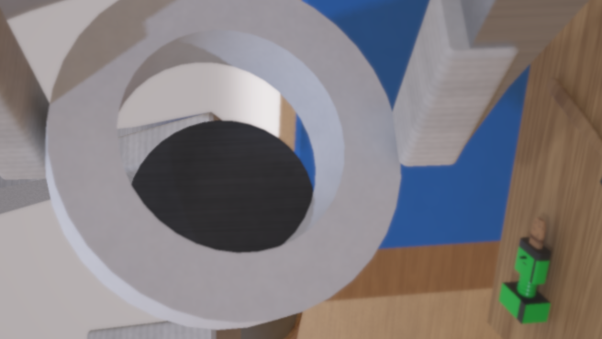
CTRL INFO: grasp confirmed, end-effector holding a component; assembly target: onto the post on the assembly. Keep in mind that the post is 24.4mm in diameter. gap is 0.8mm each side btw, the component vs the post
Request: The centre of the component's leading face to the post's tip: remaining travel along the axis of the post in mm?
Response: 6.7 mm
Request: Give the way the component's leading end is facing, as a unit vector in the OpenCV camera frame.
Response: [-0.26, 0.29, 0.92]
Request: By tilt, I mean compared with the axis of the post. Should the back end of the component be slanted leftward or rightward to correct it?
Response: It should be slanted leftward.
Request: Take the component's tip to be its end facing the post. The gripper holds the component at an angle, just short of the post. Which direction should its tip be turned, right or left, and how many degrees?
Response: Right, 18 degrees
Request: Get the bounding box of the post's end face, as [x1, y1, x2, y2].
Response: [127, 120, 314, 298]
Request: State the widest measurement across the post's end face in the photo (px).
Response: 189 px
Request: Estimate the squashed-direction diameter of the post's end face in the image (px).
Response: 177 px
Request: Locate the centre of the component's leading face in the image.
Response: (216, 160)
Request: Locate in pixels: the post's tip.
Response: (220, 205)
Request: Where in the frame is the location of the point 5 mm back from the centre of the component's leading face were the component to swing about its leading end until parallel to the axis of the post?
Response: (212, 143)
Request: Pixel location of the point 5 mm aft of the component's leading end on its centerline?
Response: (226, 147)
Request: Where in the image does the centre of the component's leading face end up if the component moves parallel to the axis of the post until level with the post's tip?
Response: (219, 180)
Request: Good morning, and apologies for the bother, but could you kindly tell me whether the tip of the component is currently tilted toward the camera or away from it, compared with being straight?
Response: Away
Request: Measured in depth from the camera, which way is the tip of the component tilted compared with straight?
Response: Away from the camera
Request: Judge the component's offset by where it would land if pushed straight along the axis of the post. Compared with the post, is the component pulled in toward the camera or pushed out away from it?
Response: Pushed out
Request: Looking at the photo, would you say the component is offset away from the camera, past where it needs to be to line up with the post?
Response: Yes
